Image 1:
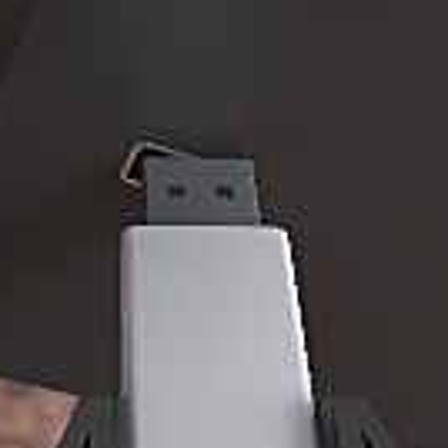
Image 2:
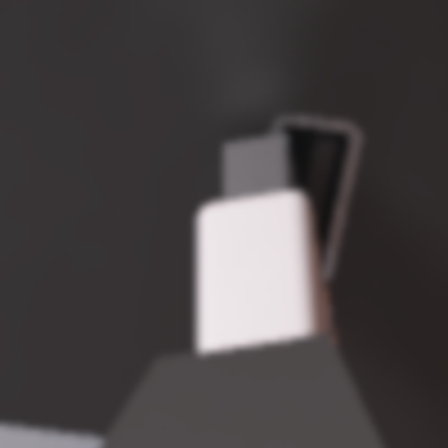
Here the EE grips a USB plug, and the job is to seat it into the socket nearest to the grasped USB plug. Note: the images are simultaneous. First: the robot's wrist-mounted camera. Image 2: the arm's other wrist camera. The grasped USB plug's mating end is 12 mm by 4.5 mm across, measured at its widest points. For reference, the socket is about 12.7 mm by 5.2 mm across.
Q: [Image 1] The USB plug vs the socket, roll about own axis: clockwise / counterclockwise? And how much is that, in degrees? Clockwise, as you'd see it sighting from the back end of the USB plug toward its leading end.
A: Counterclockwise, 19.8°

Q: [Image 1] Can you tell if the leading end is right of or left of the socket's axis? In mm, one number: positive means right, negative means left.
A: +1

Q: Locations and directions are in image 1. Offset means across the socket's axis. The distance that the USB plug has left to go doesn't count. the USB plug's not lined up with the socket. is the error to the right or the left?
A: to the right

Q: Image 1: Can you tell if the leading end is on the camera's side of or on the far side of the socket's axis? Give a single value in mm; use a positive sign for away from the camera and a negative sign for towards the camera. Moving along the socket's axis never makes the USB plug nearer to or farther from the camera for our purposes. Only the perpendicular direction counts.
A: -2

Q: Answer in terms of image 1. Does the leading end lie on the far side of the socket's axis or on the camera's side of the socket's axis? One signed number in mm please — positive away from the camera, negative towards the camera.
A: -2
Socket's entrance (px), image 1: (184, 176)
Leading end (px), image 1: (195, 171)
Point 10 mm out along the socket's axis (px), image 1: (189, 238)
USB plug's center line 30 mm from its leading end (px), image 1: (214, 384)
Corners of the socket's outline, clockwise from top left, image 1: (141, 145), (244, 175), (225, 205), (123, 177)
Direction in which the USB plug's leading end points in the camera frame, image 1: [0.01, -0.65, 0.76]
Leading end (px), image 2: (268, 208)
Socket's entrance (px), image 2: (302, 201)
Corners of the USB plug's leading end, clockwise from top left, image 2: (222, 142), (285, 132), (313, 273), (252, 282)
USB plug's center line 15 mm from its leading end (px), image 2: (274, 325)
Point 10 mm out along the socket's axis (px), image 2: (308, 276)
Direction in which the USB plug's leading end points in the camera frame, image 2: [0.02, -0.52, 0.86]
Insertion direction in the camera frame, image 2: [0.02, -0.52, 0.86]
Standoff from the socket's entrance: 2 mm
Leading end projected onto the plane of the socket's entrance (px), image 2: (268, 195)
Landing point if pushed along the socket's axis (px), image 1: (194, 160)
